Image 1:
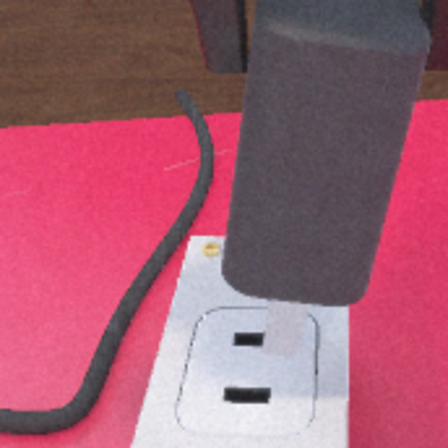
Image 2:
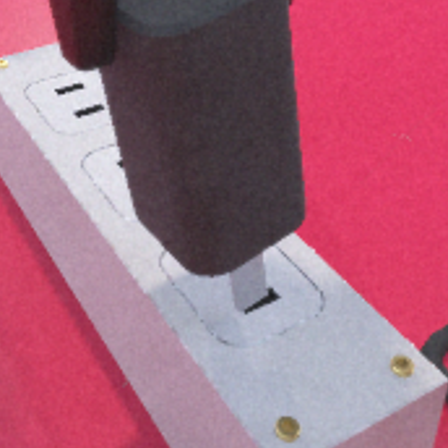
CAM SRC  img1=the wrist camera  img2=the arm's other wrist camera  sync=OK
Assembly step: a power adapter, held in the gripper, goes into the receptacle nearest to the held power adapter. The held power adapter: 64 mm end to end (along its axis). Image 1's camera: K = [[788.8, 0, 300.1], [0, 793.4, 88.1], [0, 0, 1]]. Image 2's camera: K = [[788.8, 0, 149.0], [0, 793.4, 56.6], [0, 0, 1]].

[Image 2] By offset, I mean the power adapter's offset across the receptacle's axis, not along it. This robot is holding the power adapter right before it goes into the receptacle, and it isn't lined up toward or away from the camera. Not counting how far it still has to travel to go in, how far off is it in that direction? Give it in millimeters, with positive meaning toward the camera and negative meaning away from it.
+6.5 mm

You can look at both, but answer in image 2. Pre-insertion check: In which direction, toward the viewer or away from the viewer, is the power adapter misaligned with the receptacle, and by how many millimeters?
Toward the viewer, 6.5 mm

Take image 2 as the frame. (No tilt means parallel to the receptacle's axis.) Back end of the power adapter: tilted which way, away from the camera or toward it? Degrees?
Toward the camera, 5°

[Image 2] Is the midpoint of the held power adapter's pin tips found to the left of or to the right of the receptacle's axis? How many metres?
Left, 0.0017 m

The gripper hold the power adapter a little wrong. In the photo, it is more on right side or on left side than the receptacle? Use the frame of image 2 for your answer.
Left side

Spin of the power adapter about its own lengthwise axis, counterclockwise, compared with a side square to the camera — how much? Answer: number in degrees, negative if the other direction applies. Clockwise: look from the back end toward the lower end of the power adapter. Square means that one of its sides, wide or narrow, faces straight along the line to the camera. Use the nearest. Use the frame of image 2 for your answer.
29

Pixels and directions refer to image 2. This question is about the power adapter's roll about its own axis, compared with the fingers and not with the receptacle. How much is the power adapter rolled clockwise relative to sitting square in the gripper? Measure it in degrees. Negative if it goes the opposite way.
0

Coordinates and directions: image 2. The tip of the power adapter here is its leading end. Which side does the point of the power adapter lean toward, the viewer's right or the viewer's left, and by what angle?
The viewer's right, 8°
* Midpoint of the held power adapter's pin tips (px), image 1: (280, 326)
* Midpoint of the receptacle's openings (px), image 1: (251, 366)
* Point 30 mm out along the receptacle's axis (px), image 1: (241, 233)
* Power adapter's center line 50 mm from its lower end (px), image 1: (326, 86)
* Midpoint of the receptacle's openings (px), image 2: (239, 278)
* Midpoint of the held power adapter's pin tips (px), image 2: (230, 280)
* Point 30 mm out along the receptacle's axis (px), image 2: (245, 152)
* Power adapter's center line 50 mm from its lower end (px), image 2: (192, 55)
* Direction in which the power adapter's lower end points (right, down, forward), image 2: [0.17, 0.82, 0.54]
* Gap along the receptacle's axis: 0.0056 m
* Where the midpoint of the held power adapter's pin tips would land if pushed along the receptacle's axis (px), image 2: (229, 303)
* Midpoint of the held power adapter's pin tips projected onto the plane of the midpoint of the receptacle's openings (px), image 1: (281, 349)

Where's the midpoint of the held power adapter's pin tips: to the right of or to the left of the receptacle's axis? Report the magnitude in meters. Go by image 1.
Right, 0.0057 m

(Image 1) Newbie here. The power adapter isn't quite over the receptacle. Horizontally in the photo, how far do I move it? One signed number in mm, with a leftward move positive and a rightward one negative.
+5.7 mm
